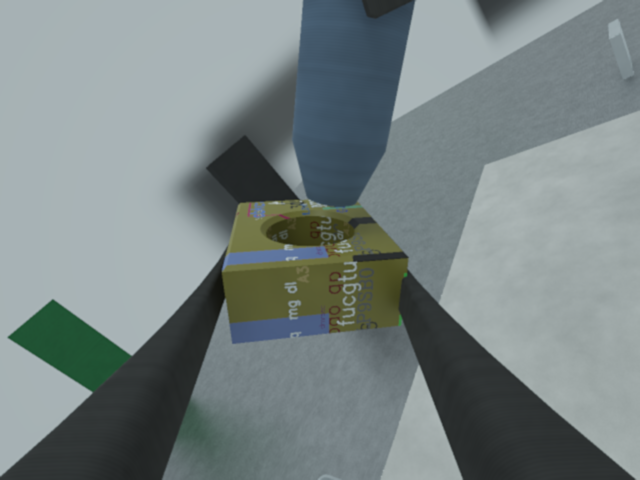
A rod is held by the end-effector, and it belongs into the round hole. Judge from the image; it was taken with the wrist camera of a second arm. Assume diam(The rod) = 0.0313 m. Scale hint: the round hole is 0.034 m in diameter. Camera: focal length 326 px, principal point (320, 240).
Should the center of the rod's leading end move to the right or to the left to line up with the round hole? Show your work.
Tip at (331, 198), round hole at (310, 225)
Gap along the axis ≈ 11.9 mm
Pushed straight in, it lands at (331, 229)
Its miss has a component of 20.9 px to the right
Scale that way ≈ 2.65 px/mm
Offset = 20.9 / 2.65 = 7.9 mm
=> Left

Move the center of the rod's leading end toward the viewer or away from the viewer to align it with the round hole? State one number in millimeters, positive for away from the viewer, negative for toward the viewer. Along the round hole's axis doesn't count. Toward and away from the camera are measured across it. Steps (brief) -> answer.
Tip at (331, 198), round hole at (310, 225)
Gap along the axis ≈ 11.9 mm
Pushed straight in, it lands at (331, 229)
Its miss has a component of 3.5 px toward the viewer
Scale that way ≈ 0.96 px/mm
Offset = 3.5 / 0.96 = 3.6 mm
=> 3.6

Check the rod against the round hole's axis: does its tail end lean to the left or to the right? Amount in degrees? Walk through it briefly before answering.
Tip at (331, 198)
50 mm back along its center line: (353, 35)
If it were straight, that would be at (332, 34)
The difference has a component of 20.8 px to the right
At about 3.39 px/mm, that's 20.8 / 3.39 = 6.1 mm
Its tail end leans asin(6.1 / 50) = 7° that way, so its tip points to the left
=> Right, 7°

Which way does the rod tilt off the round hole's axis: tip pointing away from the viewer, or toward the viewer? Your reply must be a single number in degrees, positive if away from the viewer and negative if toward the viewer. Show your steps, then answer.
Tip at (331, 198)
50 mm back along its center line: (353, 35)
If it were straight, that would be at (332, 34)
The difference has a component of 0.9 px toward the viewer
At about 0.65 px/mm, that's 0.9 / 0.65 = 1.4 mm
Its tail end leans asin(1.4 / 50) = 2° that way, so its tip points away from the viewer
=> 2

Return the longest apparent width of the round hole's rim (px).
89 px

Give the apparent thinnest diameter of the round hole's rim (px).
32 px

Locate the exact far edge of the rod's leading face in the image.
(330, 190)

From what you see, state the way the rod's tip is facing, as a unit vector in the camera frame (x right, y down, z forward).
[-0.12, 0.90, 0.42]
